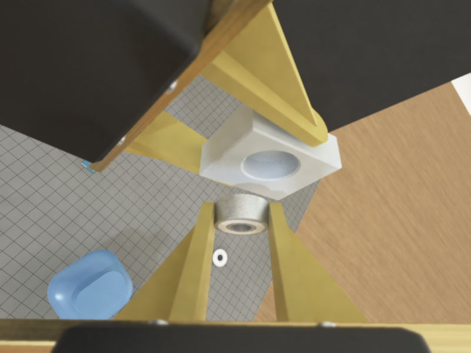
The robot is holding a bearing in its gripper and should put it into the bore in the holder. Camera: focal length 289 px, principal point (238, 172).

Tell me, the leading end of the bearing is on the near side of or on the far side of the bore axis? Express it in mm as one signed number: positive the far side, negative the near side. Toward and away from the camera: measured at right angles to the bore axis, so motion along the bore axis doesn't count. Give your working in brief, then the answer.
Leading end at (241, 204), bore at (270, 167)
Gap along the axis ≈ 13.2 mm
Pushed straight in, it lands at (242, 176)
Its miss has a component of 9.2 px to the far side
Scale that way ≈ 1.19 px/mm
Offset = 9.2 / 1.19 = 7.7 mm
Answer: +7.7
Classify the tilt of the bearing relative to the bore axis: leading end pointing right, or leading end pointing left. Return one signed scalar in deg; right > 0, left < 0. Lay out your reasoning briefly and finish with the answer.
Leading end at (241, 204)
10 mm back along its center line: (241, 228)
If it were straight, that would be at (241, 228)
The difference has a component of 0.5 px left
At about 2.54 px/mm, that's 0.5 / 2.54 = 0.2 mm
Its tail end leans asin(0.2 / 10) = 1° that way, so its leading end points right
Answer: +1
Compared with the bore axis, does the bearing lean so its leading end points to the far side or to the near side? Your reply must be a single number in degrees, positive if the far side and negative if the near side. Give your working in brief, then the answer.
If it were straight, the bearing would be seen about 66° from end-on
It's seen about 68° from end-on
Its tail end leans 68 - 66 = 2° to the far side, so its leading end points to the near side
Answer: -2
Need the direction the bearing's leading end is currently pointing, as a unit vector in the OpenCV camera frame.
[0.03, -0.88, 0.48]
